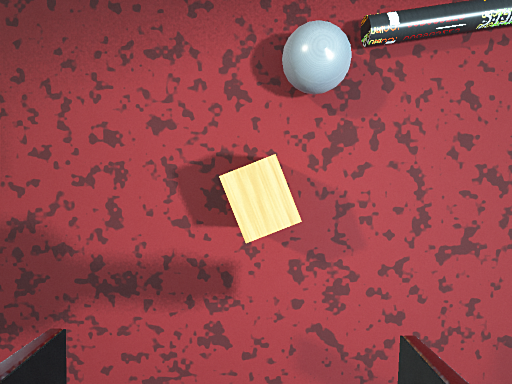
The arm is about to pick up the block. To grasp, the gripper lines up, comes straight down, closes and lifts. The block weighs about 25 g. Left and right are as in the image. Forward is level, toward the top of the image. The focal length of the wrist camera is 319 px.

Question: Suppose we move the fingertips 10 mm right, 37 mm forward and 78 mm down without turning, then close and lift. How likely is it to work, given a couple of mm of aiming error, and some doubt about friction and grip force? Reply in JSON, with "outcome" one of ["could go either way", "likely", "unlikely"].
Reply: {"outcome": "likely"}

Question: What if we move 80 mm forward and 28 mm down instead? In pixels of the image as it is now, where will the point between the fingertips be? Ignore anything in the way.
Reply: (236, 129)
